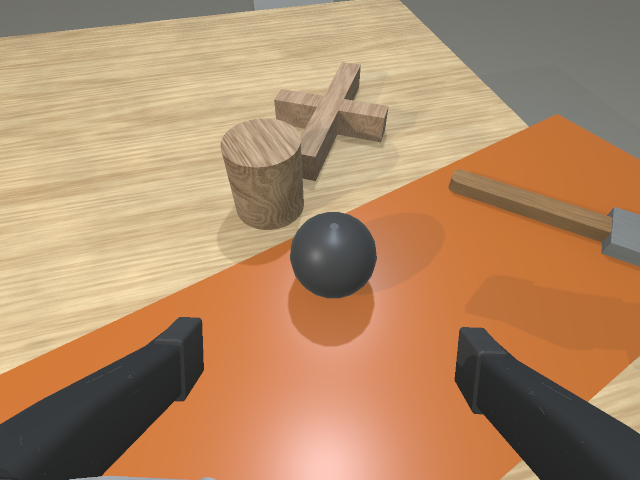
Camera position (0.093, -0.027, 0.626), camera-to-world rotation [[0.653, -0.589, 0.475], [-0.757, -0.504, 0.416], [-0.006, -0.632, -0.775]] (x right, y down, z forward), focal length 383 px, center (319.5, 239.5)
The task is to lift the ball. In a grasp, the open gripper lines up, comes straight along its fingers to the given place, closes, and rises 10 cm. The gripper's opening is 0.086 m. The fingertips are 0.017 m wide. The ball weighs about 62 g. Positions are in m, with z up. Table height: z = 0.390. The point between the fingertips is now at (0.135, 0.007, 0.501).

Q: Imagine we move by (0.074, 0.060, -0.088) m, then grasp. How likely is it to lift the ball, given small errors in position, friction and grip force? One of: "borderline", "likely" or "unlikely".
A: likely

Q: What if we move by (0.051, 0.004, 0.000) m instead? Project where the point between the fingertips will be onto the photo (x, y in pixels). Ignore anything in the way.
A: (401, 252)

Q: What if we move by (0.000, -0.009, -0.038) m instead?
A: (344, 401)

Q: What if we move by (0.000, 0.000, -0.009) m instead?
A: (328, 359)

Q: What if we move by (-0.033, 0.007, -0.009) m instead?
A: (247, 420)
